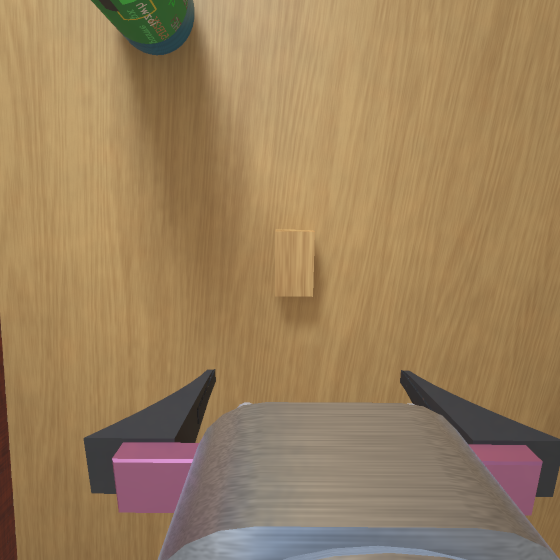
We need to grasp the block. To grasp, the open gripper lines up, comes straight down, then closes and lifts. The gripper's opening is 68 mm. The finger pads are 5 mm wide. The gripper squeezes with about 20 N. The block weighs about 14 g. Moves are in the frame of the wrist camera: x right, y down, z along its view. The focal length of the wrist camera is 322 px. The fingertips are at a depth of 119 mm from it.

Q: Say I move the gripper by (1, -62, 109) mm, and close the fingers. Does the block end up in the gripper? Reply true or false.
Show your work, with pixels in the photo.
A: Open fingertips: (247, 242) and (343, 242)
Their height above the table: 11 mm
Way in: clear.
The fingers overlap it by 8 mm from their tips.
Width at the pads: 26 mm
Once gripped, the pads press on it head-on.
Weight: about 14 g
Center of mass: (293, 262), 14 mm horizontally from the middle of where it's gripped
The pads can hold that.
Answer: true

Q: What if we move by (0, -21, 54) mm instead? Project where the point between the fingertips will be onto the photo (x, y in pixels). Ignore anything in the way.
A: (299, 306)

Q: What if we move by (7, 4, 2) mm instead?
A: (327, 384)
